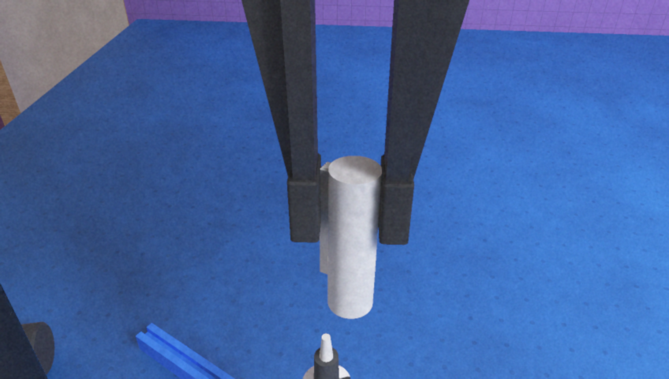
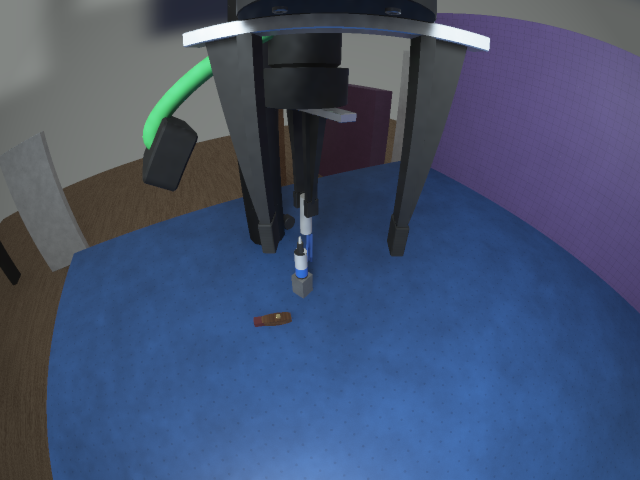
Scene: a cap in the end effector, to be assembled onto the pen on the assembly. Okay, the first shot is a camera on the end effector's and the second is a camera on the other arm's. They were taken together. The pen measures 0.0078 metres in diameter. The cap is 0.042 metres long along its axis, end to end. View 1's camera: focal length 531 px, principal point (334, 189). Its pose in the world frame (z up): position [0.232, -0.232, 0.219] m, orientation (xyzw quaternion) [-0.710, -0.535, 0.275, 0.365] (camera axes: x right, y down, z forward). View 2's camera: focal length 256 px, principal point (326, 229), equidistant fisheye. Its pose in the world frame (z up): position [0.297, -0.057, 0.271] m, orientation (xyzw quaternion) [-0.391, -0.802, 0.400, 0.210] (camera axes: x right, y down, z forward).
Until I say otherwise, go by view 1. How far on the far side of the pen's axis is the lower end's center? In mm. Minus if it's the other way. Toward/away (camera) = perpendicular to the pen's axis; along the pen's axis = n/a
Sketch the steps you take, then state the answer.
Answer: View 1: lower end at (350, 302), pen at (326, 337)
View 2: lower end at (306, 231), pen at (299, 236)
Let g be the gap along the axis, d the offset away from view 1's camera, and s the offset to the right in view 1
s ≈ 6.5 mm
In view 1 it looks 9.0 mm out along the axis: 0.63 g + 0.78 d - 0.03 s = 9.0
In view 2 it looks 6.8 mm across the axis (right is positive): 0.87 d + 0.5 s = 6.8
Solving: g = 9.5 mm, d = 4.1 mm
=> 4.1

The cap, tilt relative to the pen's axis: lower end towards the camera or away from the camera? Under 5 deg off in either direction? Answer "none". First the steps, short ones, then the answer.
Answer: Lower end at (350, 302)
30 mm back along its center line: (353, 213)
If it were straight, that would be at (352, 215)
The difference has a component of 1.9 px away from the camera
At about 2.6 px/mm, that's 1.9 / 2.6 = 0.7 mm
Its top leans asin(0.7 / 30) = 1° that way, so its lower end points towards the camera
=> none

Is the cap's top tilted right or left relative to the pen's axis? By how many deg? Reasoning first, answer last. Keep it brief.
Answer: Lower end at (350, 302)
30 mm back along its center line: (353, 213)
If it were straight, that would be at (352, 215)
The difference has a component of 1.3 px right
At about 4.19 px/mm, that's 1.3 / 4.19 = 0.3 mm
Its top leans asin(0.3 / 30) = 1° that way, so its lower end points left
=> right, 1 deg
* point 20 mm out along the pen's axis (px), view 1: (325, 285)
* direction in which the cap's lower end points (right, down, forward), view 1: [-0.01, 0.83, 0.56]
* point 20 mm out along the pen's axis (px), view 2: (299, 221)
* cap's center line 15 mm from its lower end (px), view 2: (306, 219)
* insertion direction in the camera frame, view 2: [-0.02, 0.81, 0.59]
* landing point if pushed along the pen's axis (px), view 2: (306, 238)
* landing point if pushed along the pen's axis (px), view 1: (349, 325)
